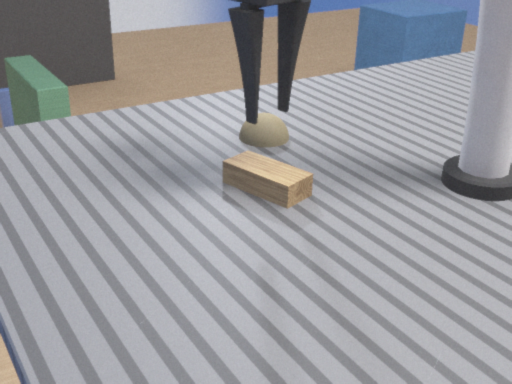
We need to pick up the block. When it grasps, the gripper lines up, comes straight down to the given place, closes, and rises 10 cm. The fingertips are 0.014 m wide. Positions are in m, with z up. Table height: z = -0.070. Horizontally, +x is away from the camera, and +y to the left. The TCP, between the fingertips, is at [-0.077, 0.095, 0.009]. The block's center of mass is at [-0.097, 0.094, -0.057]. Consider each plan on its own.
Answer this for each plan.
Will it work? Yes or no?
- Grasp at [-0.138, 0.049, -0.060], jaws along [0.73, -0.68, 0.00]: No
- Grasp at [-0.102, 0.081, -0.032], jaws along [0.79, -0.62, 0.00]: No
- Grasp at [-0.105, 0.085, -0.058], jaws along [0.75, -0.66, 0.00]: Yes
